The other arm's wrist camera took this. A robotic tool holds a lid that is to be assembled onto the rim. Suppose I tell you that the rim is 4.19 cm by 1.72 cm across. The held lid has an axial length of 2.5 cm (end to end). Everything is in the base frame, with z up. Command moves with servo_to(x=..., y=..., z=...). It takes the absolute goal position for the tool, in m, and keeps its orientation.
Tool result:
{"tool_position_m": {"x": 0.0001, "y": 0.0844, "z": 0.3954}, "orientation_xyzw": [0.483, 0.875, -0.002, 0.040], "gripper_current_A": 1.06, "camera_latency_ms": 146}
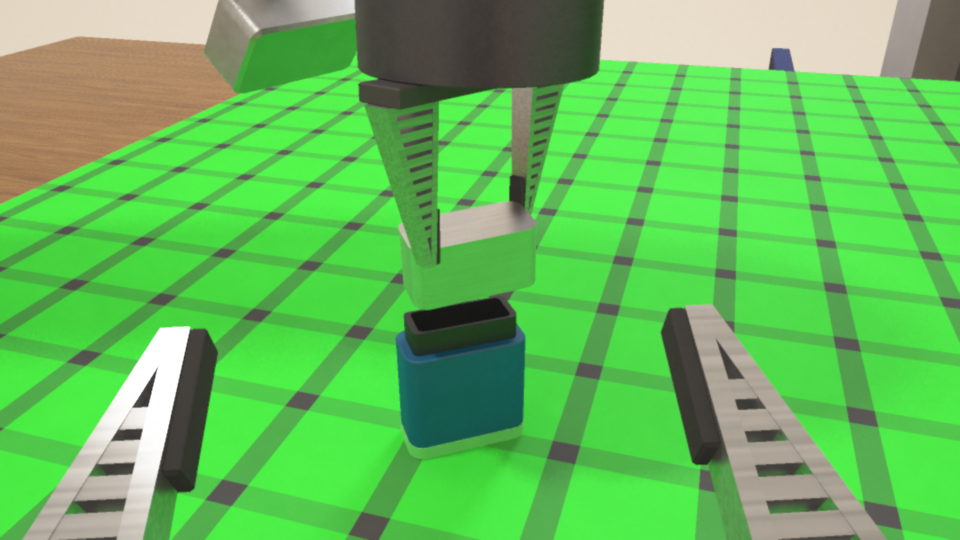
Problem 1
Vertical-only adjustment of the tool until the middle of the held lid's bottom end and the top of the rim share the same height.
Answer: servo_to(x=0.0001, y=0.0844, z=0.3810)
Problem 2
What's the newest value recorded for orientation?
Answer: [0.483, 0.875, -0.002, 0.040]
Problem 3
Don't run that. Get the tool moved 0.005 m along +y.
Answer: servo_to(x=0.0001, y=0.0894, z=0.3954)
